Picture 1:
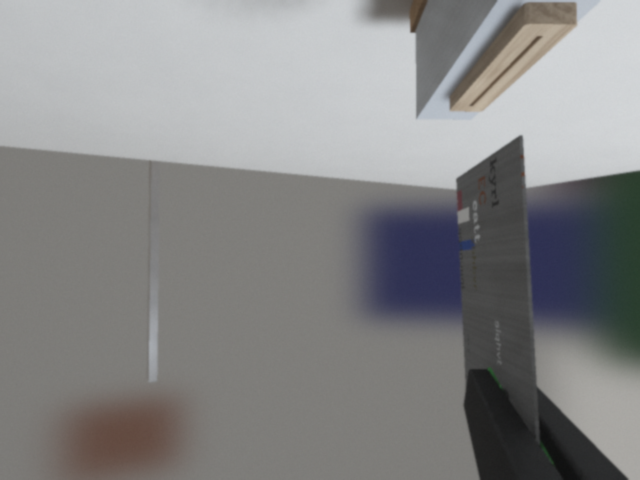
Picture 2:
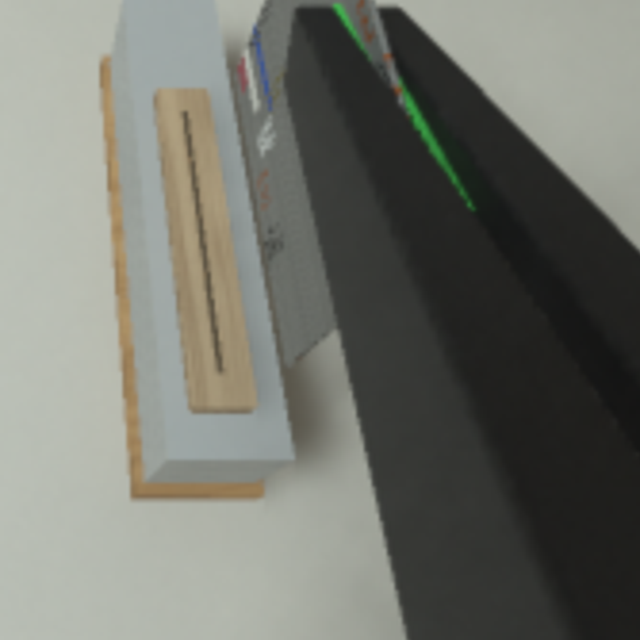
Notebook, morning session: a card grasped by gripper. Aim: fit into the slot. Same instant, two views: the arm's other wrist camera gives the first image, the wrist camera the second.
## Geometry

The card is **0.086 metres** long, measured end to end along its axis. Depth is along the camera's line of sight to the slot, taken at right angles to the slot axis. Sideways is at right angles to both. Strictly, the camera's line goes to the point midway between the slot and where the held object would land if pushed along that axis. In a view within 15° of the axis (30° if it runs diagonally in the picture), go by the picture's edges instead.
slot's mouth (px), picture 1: (498, 78)
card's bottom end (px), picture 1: (483, 160)
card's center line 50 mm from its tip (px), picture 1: (490, 322)
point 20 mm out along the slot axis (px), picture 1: (499, 139)
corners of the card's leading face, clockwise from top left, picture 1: (457, 177), (517, 136), (520, 136), (459, 177)
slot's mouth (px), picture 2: (201, 230)
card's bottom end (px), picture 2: (259, 208)
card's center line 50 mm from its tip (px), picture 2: (315, 116)
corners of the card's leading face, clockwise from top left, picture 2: (234, 83), (239, 83), (288, 358), (283, 358)
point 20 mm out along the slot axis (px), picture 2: (216, 201)
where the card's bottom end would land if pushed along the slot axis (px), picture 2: (234, 248)
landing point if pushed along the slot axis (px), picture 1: (482, 73)
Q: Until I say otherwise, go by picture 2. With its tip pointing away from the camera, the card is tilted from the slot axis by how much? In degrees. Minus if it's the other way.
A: 2
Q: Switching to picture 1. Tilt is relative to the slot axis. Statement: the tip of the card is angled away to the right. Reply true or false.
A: false
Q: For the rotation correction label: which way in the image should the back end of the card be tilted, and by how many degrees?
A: Left, 2°
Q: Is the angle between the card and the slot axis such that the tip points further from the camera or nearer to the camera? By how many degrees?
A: further, 1°
